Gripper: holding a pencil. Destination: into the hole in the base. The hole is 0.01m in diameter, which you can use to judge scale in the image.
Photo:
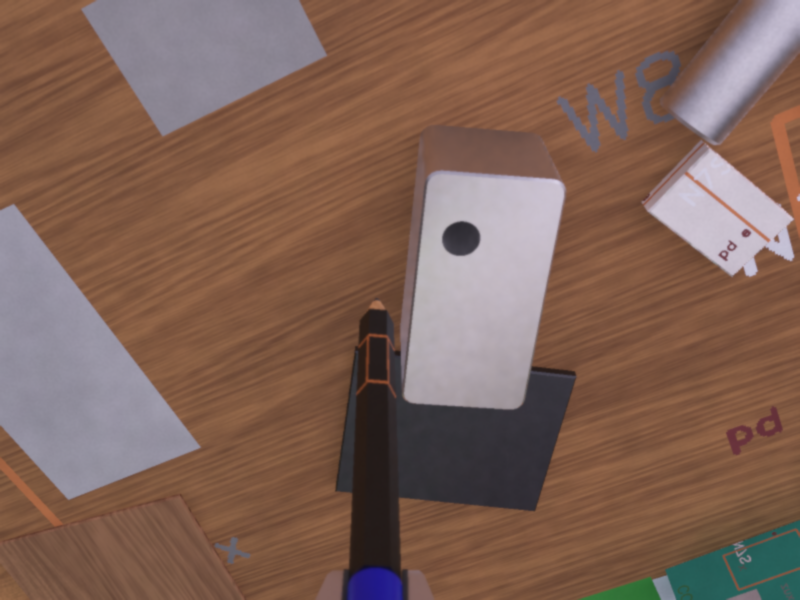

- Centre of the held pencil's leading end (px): (376, 299)
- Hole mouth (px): (461, 238)
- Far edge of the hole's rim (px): (461, 256)
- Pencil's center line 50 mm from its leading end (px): (376, 417)
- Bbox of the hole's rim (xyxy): [441, 221, 480, 256]
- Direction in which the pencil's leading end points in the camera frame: [-0.02, -0.48, 0.88]
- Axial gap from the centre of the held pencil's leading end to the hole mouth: 7 mm
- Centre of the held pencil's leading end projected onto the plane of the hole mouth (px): (377, 285)
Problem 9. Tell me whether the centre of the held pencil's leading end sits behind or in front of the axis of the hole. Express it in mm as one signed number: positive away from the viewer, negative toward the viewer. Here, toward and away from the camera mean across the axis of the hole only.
12
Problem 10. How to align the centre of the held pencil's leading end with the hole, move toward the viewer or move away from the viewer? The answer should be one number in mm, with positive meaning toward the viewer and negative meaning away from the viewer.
12
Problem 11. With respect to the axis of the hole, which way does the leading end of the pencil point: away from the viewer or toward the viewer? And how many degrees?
Away, 1 deg
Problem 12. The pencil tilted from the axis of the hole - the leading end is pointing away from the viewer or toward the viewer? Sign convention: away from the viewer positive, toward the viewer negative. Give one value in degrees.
1
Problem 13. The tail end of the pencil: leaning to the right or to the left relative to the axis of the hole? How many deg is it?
Right, 1 deg
